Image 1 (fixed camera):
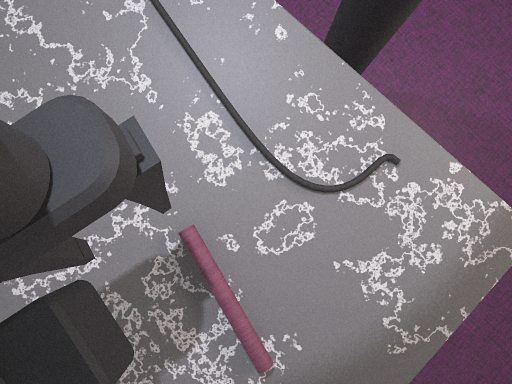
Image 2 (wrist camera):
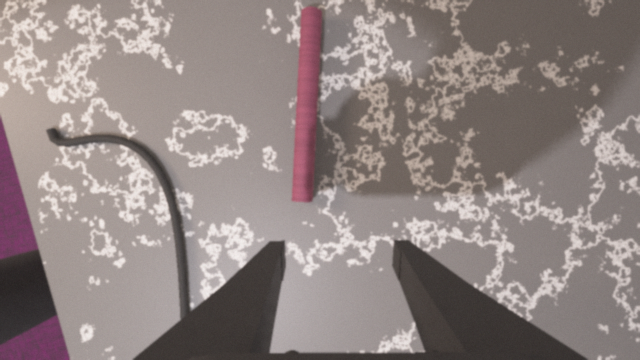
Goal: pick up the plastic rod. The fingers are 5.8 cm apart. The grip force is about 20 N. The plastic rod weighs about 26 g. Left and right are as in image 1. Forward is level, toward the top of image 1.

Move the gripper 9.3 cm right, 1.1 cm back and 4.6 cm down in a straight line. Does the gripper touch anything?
No
